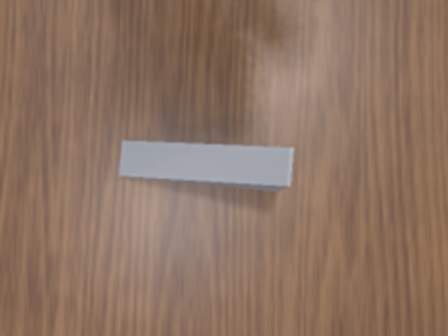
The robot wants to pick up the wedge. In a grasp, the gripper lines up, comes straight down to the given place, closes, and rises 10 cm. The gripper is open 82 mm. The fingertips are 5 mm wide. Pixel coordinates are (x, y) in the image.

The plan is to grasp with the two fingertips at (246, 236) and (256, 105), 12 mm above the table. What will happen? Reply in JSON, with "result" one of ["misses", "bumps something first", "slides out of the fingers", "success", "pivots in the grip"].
{"result": "success"}
